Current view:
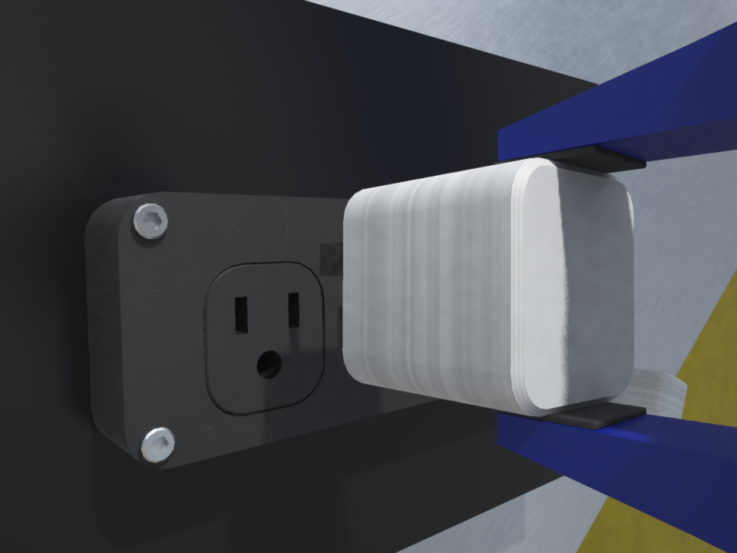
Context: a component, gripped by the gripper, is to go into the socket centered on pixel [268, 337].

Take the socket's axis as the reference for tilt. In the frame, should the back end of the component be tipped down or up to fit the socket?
down
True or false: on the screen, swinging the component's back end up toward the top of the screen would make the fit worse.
True
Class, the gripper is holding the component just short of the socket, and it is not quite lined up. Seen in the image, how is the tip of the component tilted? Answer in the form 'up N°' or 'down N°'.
down 3°
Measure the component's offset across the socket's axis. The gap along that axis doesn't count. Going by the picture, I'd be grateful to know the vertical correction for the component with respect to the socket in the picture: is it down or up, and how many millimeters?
Down, 12.8 mm
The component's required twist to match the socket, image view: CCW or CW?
CCW
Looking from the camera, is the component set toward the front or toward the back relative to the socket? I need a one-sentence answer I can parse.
It is set toward the back.
